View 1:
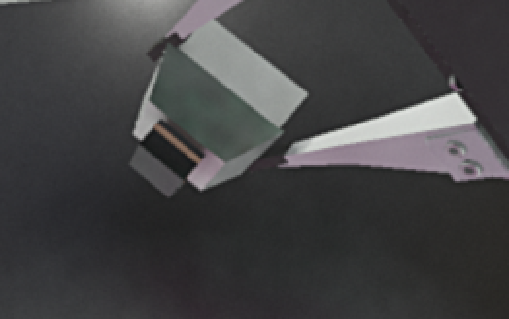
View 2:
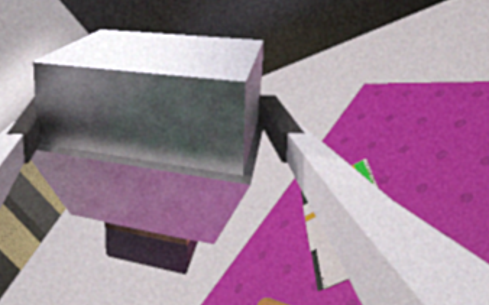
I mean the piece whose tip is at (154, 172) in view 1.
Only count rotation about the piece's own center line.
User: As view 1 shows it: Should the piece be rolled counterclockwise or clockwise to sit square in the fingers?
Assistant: clockwise
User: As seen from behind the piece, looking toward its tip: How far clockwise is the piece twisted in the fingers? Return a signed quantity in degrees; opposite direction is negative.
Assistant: 18
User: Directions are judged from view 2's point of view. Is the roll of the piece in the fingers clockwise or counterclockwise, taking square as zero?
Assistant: clockwise
